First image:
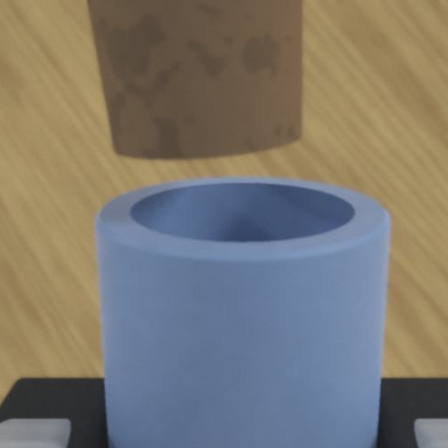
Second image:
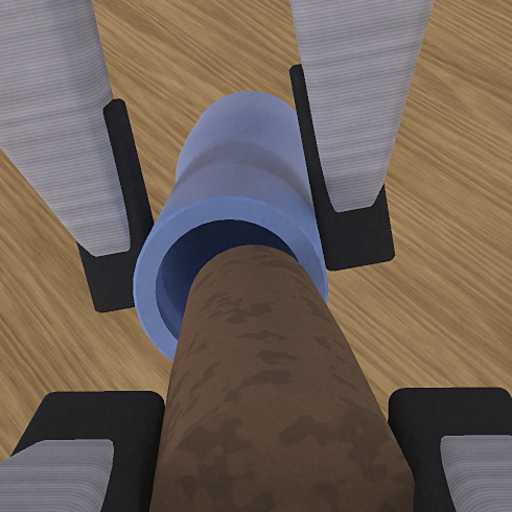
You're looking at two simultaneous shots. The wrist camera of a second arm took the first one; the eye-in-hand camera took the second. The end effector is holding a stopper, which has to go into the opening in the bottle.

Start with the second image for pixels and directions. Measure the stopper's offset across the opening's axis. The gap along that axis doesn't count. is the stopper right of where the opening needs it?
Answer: yes

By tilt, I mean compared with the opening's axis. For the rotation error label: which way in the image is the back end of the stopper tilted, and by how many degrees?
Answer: Right, 4.2°
